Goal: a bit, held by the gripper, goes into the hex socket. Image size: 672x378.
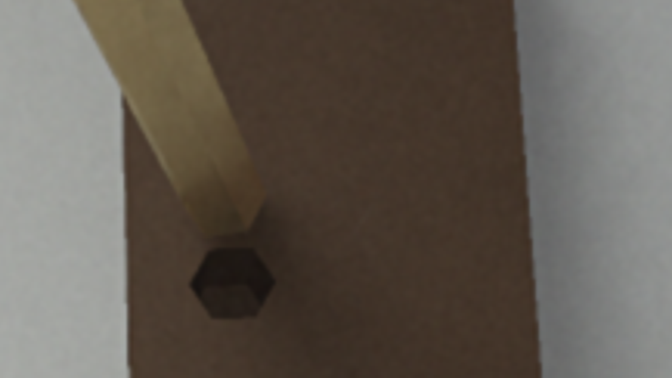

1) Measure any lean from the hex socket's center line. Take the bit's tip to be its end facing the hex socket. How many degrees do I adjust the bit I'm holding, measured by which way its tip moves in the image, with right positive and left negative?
-14°
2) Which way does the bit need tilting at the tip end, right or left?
Left
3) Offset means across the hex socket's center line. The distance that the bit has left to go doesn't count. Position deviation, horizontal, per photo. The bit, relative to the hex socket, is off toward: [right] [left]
Left
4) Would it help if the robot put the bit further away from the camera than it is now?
No
